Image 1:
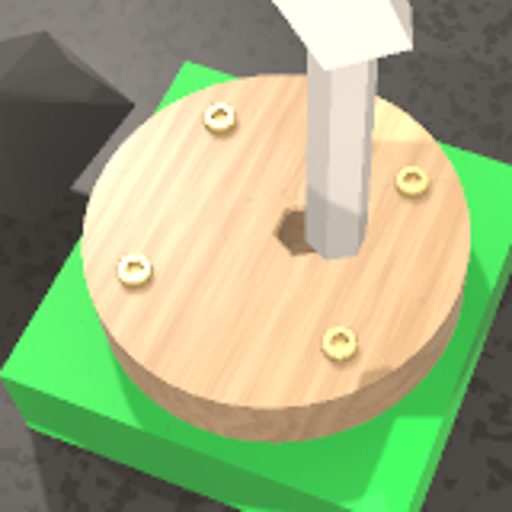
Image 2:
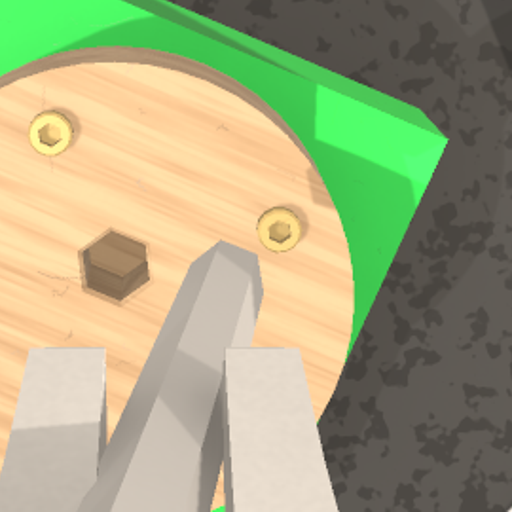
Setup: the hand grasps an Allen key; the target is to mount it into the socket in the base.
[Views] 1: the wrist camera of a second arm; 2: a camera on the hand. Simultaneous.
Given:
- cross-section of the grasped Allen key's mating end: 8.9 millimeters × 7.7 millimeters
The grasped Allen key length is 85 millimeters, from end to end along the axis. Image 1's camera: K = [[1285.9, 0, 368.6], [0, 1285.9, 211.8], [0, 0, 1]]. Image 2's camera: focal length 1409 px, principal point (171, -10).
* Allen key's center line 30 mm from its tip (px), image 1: (341, 90)
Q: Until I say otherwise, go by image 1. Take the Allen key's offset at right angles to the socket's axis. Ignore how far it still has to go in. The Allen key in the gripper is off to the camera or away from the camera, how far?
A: To the camera, 13.7 mm.
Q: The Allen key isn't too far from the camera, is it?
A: No, it isn't.
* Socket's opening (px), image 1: (305, 230)
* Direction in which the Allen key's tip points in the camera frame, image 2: [0.13, -0.07, 0.99]
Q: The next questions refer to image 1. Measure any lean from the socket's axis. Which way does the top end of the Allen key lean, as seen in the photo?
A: Right
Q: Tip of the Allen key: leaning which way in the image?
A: Left
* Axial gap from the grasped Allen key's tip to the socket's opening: 19.6 mm
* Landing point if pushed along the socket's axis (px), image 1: (338, 303)
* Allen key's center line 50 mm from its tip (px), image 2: (168, 445)
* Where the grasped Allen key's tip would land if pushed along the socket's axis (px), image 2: (221, 228)
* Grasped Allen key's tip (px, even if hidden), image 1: (336, 239)
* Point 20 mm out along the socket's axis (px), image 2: (109, 320)
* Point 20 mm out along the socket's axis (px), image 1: (300, 160)
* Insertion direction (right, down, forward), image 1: [-0.01, 0.53, 0.85]
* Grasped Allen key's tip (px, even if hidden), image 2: (227, 276)
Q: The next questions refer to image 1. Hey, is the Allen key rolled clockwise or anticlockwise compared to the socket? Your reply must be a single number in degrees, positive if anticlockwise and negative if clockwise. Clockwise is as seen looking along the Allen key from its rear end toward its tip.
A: 3
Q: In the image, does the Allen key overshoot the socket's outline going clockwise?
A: No.
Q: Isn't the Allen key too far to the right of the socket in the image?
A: Yes
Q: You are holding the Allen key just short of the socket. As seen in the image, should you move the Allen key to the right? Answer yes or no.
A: No
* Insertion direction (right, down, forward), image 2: [0.00, -0.11, 0.99]
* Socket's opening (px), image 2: (115, 267)
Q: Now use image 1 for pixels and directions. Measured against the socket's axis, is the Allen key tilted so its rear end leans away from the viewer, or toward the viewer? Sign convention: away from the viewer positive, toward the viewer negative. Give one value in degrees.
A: 8
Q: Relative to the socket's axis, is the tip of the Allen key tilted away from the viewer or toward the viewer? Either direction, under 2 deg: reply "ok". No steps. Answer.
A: Toward
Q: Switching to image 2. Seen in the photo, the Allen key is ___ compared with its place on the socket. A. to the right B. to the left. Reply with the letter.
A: A
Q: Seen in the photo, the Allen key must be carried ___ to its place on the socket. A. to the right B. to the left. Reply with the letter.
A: B
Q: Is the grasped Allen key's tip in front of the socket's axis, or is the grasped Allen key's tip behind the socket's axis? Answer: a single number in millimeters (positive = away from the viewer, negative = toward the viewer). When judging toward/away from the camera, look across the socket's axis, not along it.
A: -5.0
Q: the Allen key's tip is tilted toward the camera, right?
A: no
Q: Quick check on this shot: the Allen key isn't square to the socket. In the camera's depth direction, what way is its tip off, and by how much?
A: Away from the camera, 3°
